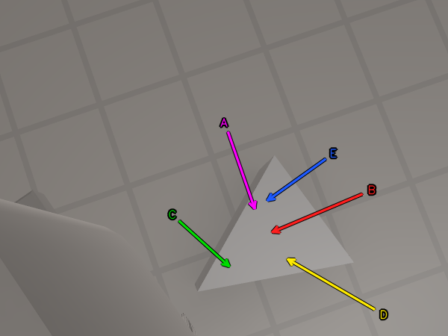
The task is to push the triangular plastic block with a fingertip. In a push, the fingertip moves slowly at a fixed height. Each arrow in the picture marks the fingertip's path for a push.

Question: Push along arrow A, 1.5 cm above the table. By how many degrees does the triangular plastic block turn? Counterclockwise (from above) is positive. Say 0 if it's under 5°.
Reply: -15
